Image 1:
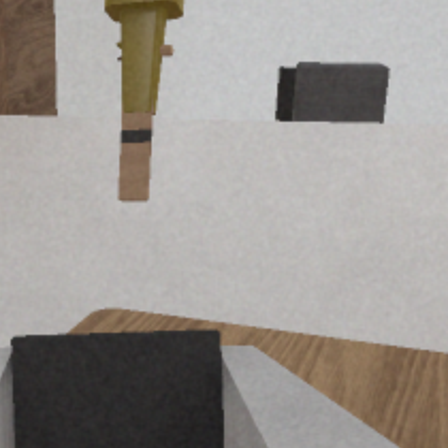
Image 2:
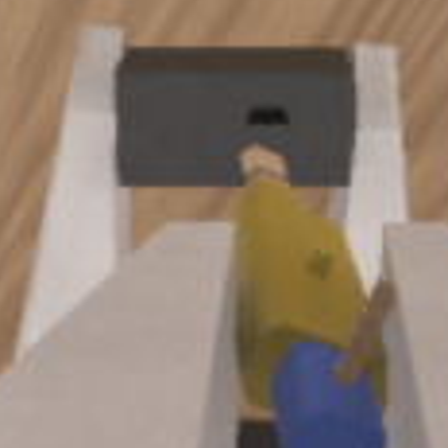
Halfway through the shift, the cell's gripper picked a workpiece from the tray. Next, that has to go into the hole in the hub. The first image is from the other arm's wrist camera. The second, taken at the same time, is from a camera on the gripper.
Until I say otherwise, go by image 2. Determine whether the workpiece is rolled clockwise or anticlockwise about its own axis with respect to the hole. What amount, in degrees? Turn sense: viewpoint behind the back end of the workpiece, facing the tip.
clockwise, 23°
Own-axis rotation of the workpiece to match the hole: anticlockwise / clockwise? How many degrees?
anticlockwise, 23°
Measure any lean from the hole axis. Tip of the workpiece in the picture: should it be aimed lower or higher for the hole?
lower
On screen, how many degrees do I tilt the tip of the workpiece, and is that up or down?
2°, down
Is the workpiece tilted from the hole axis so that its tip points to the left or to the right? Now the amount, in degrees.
left, 5°
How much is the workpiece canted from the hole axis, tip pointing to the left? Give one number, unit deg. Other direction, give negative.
5
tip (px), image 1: (134, 200)
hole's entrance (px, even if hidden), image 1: (140, 336)
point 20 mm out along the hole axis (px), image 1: (135, 205)
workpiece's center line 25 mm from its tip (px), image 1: (142, 36)
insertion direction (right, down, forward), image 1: [0.04, 1.00, -0.03]
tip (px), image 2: (263, 157)
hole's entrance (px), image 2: (267, 115)
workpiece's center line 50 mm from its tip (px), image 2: (303, 320)
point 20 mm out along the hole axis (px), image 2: (264, 155)
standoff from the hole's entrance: 20.7 mm
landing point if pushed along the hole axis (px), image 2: (267, 116)
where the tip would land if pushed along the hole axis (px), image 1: (140, 336)
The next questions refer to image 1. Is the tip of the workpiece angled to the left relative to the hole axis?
yes
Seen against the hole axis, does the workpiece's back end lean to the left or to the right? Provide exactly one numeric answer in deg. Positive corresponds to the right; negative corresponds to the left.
5
